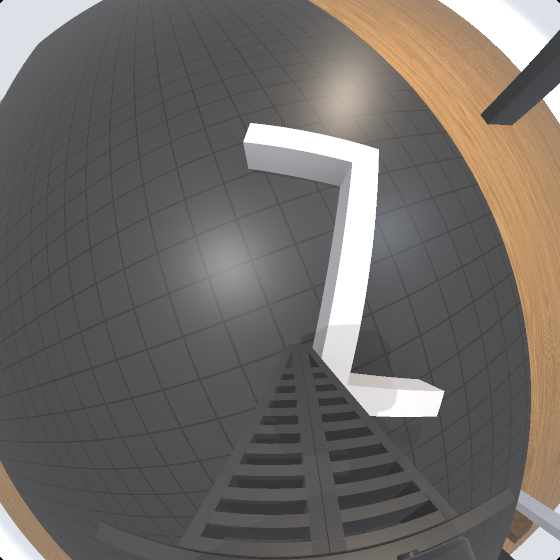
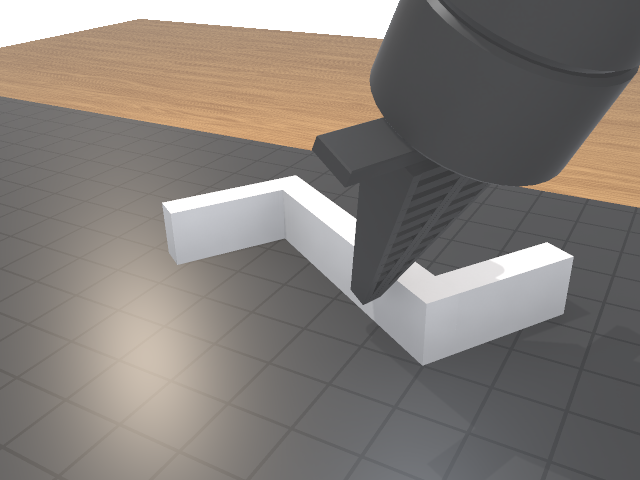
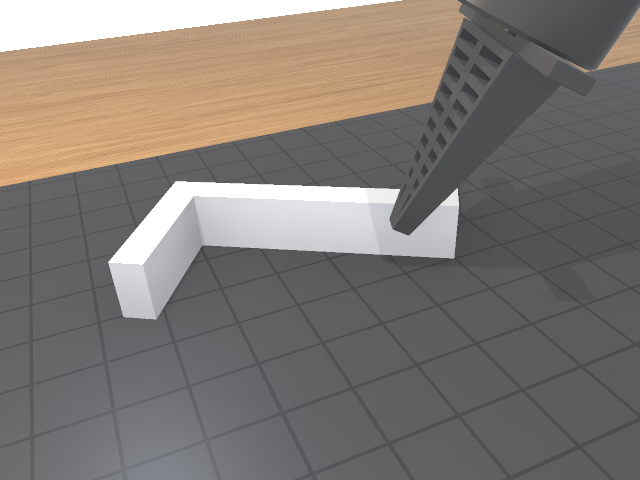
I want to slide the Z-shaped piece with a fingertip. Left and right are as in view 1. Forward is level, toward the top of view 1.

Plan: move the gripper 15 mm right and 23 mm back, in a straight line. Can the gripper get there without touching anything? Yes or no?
No

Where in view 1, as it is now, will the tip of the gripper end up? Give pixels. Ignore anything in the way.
[327, 393]

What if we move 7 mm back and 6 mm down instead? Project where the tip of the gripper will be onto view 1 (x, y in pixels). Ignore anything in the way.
[297, 362]

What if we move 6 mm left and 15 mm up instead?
[287, 357]

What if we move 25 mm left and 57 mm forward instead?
[246, 236]
